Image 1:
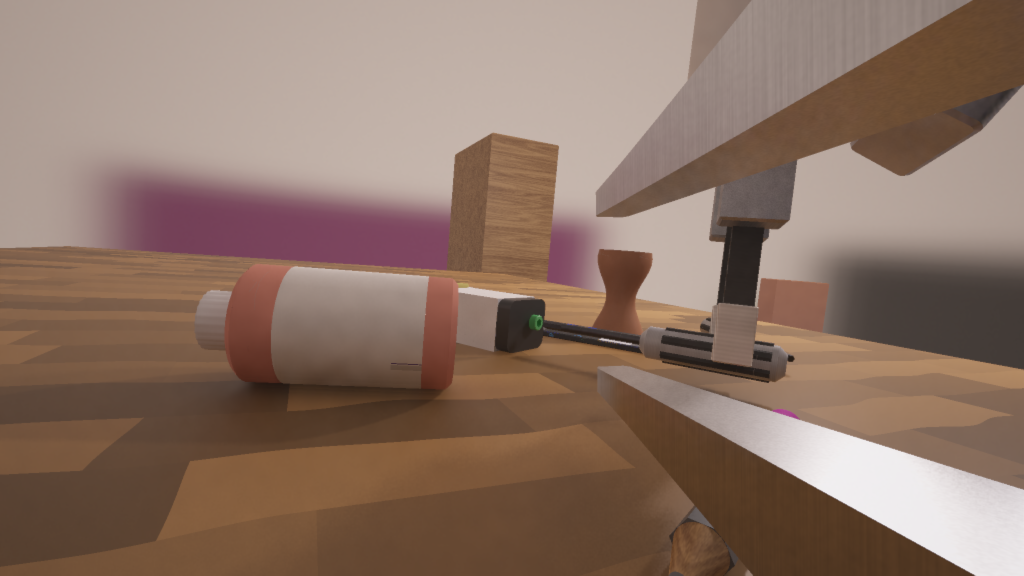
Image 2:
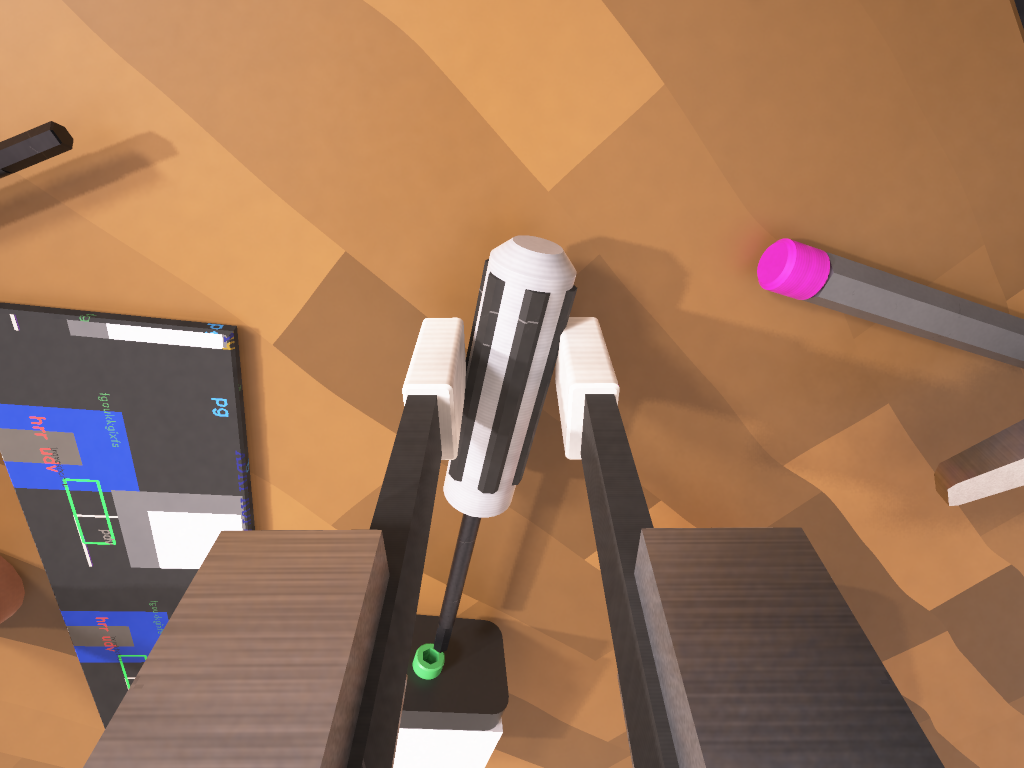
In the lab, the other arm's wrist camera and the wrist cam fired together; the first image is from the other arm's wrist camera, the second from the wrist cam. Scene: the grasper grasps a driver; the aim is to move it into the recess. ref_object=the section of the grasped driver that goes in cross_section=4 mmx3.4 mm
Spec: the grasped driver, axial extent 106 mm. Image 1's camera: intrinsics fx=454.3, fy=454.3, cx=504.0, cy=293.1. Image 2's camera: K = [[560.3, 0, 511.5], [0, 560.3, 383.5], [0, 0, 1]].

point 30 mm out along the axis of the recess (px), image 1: (591, 332)
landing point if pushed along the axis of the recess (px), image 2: (436, 657)
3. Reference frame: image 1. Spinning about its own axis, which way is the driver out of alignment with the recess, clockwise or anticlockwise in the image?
It's out clockwise.
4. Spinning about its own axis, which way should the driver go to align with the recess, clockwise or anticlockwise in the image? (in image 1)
It should go anticlockwise.
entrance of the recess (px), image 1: (539, 323)
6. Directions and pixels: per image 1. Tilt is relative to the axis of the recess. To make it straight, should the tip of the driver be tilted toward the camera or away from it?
The tip should be tilted 4° away from the camera.
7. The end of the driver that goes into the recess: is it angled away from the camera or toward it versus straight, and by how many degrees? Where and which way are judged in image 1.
Toward the camera, 4°
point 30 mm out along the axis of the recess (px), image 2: (457, 579)
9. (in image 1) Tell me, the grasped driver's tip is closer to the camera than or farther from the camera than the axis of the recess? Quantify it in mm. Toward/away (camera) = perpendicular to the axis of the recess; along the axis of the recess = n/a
1.6 mm closer
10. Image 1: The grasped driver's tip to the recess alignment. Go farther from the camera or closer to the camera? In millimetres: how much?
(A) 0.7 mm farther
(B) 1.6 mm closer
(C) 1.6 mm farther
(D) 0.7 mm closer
C
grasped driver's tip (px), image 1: (544, 324)
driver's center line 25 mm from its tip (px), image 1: (590, 332)
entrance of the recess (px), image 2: (430, 656)
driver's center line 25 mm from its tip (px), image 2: (456, 581)
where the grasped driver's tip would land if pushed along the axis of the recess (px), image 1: (537, 323)
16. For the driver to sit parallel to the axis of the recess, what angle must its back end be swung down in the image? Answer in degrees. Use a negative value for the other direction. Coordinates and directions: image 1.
1
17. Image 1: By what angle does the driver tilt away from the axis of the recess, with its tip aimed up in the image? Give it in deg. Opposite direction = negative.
-1
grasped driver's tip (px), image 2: (440, 646)
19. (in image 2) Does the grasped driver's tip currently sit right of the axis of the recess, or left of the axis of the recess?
right
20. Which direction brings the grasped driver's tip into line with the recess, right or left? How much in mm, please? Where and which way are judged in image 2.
1.5 mm left
